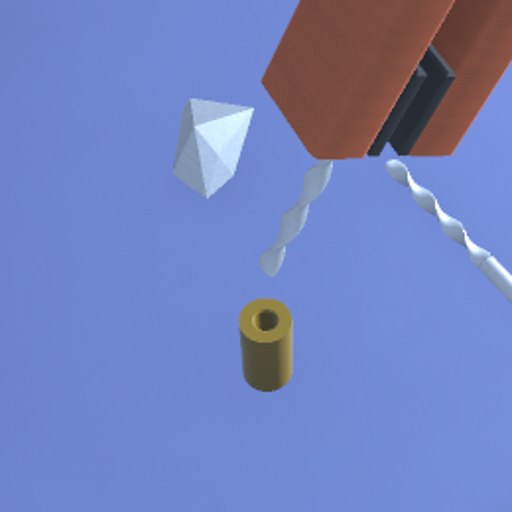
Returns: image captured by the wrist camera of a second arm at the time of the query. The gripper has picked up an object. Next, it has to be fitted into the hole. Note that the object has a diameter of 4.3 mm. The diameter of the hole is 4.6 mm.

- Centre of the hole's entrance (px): (265, 320)
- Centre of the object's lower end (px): (266, 269)
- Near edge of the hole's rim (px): (265, 329)
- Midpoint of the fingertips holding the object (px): (359, 117)
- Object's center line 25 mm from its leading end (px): (320, 171)
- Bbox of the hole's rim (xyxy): [254, 310, 276, 329]
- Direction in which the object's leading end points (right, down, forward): [-0.44, 0.68, 0.59]
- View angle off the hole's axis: 32 deg
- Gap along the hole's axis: 20 mm
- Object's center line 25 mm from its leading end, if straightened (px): (262, 185)
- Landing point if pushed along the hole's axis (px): (268, 326)
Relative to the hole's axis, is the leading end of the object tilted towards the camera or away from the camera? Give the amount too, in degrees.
Towards, 12 deg
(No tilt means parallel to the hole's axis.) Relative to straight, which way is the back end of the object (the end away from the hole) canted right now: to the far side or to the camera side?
Far side
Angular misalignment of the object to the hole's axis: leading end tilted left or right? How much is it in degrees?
Left, 24 deg
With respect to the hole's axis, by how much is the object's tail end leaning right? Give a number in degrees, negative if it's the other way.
24
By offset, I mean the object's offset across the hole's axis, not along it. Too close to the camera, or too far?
Too close.
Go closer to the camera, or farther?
Farther.
